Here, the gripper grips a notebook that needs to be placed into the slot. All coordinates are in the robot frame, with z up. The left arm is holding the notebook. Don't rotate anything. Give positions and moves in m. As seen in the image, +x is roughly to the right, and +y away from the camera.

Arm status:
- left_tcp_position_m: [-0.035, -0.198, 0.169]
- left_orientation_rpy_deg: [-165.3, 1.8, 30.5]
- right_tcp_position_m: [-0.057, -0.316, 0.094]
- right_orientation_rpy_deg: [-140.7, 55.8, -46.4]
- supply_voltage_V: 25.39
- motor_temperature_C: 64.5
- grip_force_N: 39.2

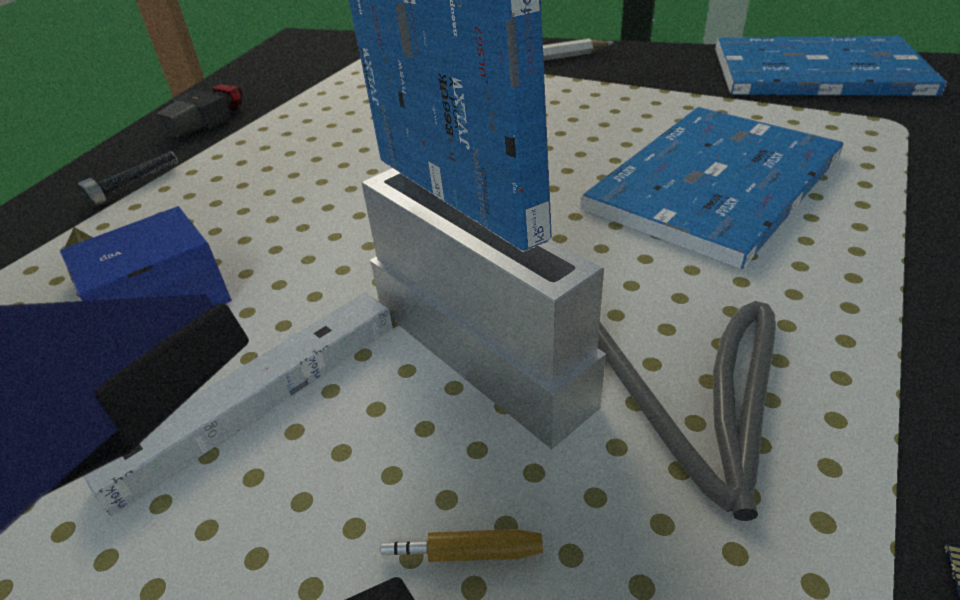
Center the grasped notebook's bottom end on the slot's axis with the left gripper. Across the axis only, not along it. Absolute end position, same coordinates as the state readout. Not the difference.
[-0.031, -0.185, 0.169]
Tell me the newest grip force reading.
39.2 N
